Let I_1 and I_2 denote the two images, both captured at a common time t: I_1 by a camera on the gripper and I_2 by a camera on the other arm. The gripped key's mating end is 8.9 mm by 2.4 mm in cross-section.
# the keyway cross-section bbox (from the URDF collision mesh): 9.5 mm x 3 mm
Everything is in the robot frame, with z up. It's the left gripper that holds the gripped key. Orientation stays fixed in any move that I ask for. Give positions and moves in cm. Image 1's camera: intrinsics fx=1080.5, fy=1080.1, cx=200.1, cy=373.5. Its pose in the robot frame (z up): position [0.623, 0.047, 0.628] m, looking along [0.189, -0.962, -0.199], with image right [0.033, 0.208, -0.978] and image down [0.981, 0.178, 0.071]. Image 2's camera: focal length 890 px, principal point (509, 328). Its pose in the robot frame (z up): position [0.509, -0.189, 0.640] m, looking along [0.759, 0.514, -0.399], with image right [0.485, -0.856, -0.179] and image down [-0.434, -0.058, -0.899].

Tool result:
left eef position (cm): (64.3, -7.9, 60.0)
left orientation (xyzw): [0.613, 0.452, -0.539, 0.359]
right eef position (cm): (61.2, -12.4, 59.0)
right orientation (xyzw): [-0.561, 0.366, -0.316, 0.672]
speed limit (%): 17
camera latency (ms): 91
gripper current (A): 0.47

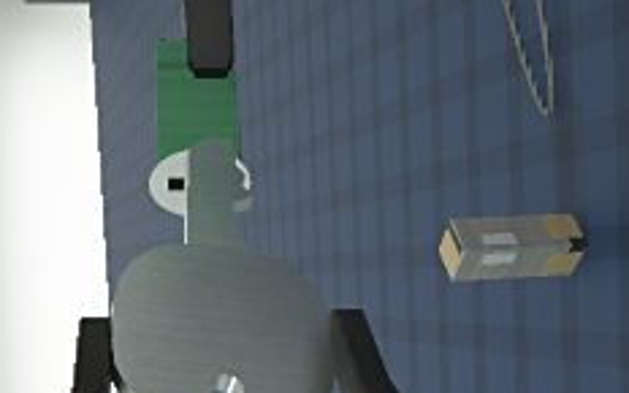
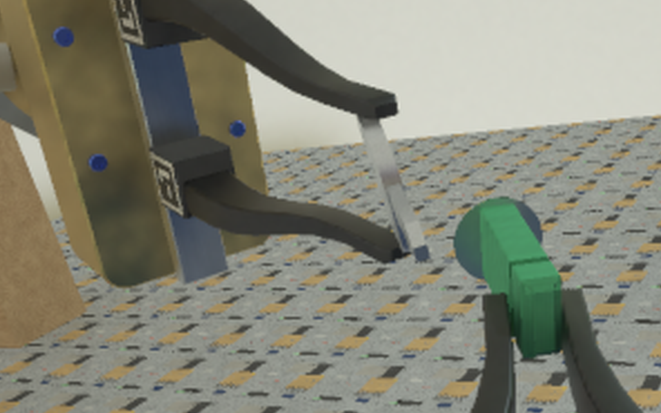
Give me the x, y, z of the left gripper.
(64.3, -7.9, 60.0)

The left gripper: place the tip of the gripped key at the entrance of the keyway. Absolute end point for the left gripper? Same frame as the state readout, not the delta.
(64.8, -9.1, 60.0)
